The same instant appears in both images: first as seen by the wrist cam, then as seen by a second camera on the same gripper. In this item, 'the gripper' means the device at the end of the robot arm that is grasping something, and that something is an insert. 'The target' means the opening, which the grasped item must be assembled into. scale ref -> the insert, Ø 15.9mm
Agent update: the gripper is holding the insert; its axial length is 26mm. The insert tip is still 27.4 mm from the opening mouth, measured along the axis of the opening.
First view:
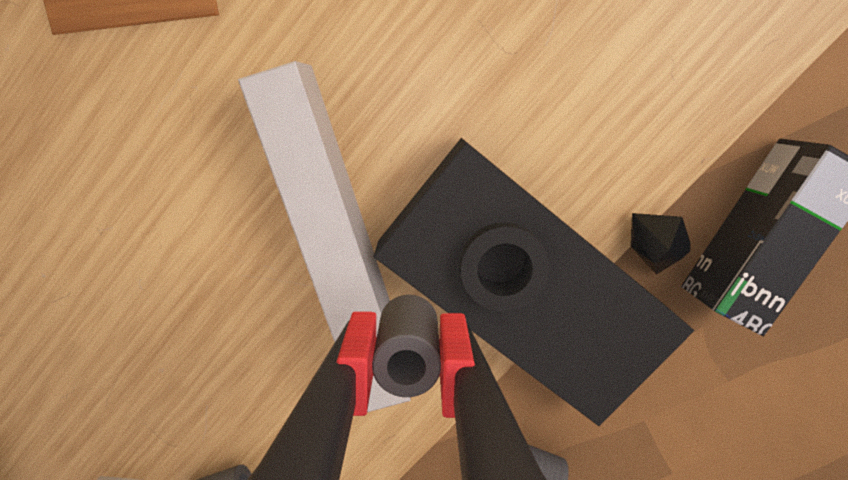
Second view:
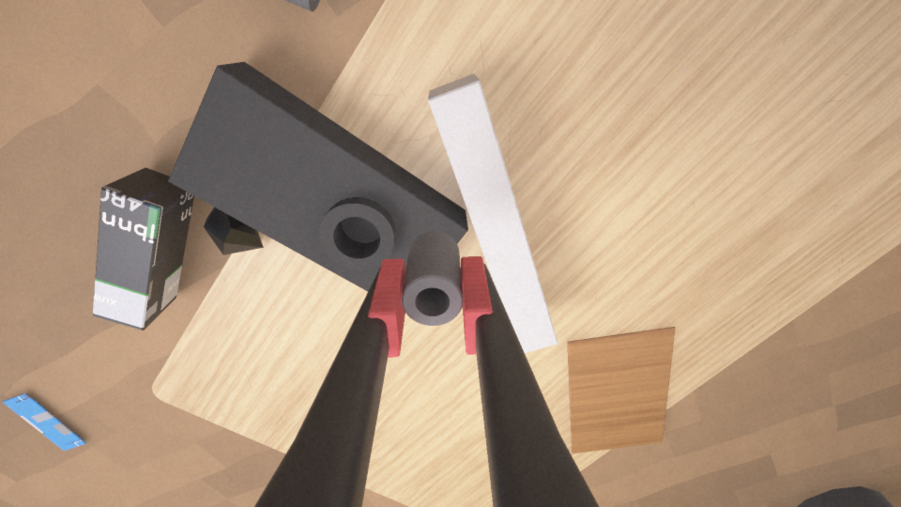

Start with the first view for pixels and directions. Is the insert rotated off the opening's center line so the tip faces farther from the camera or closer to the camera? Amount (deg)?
0°
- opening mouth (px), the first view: (505, 270)
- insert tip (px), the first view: (408, 321)
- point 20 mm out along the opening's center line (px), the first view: (515, 291)
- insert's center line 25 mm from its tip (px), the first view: (406, 364)
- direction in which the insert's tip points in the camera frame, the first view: [-0.01, -0.26, 0.97]
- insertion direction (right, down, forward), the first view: [-0.01, -0.26, 0.97]
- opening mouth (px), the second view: (356, 238)
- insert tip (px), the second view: (434, 254)
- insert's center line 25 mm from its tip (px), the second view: (432, 299)
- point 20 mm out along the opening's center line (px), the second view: (346, 264)
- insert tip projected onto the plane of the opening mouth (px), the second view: (435, 219)
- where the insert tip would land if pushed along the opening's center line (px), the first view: (410, 287)
